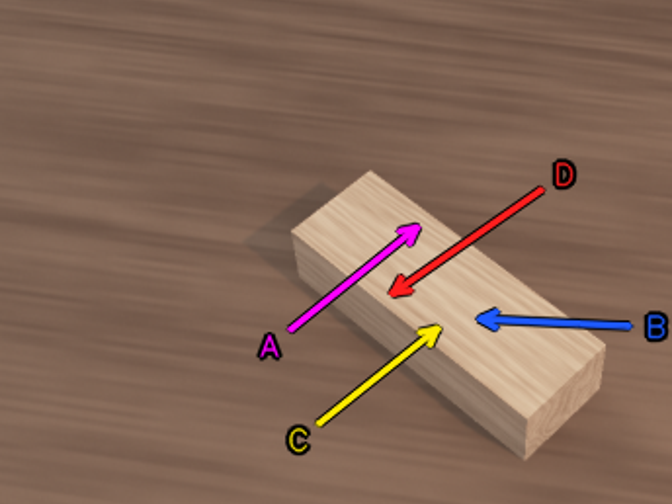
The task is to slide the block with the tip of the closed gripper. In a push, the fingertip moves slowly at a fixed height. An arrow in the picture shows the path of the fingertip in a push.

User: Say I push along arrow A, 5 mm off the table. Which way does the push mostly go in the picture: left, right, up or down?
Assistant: right

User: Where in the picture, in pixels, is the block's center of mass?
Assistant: [443, 309]

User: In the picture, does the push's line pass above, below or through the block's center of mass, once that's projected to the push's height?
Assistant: Above it

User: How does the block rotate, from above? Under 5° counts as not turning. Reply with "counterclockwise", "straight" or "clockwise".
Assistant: clockwise
